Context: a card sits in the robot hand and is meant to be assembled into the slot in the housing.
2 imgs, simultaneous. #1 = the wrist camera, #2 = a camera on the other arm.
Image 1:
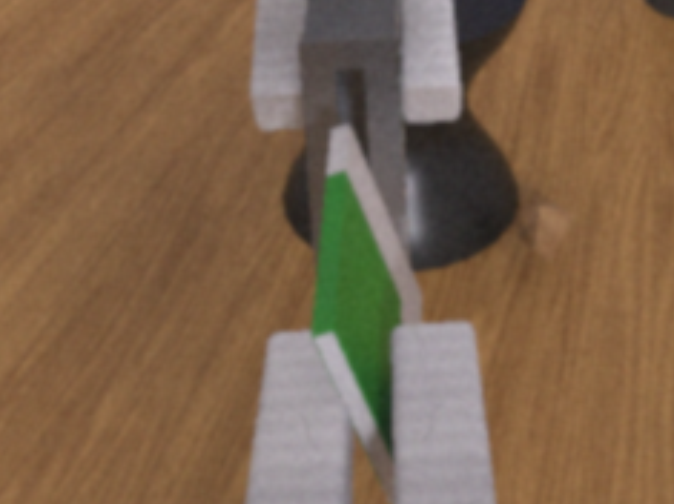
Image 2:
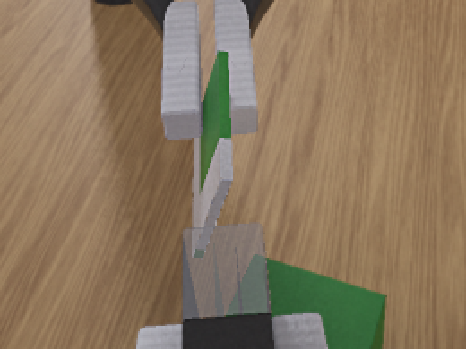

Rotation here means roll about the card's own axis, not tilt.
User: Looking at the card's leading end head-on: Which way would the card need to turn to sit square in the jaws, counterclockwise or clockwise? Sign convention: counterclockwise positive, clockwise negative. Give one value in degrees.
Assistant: 17.0
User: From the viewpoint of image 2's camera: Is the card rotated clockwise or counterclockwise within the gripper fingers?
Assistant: clockwise
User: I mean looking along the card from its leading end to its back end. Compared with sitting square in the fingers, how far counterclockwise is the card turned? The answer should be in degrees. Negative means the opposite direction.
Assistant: -17.0
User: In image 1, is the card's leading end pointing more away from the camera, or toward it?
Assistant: away
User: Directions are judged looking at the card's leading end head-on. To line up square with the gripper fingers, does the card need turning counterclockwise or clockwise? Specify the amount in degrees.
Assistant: 17.0 degrees counterclockwise
